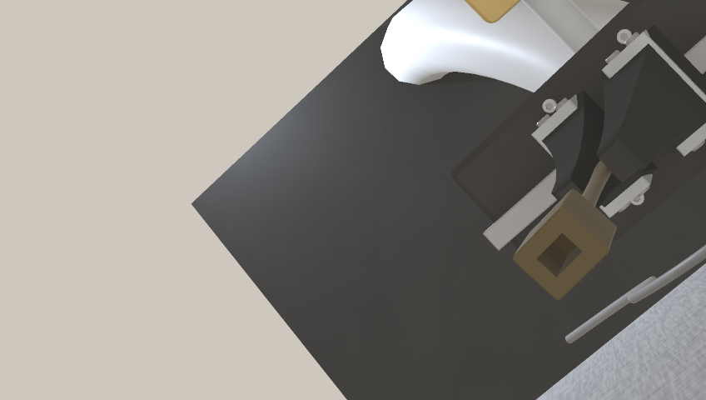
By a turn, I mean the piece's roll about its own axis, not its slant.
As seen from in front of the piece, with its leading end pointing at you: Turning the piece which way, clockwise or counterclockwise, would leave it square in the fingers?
clockwise
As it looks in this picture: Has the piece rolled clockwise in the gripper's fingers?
no
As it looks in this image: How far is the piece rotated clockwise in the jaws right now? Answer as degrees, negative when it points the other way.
-5
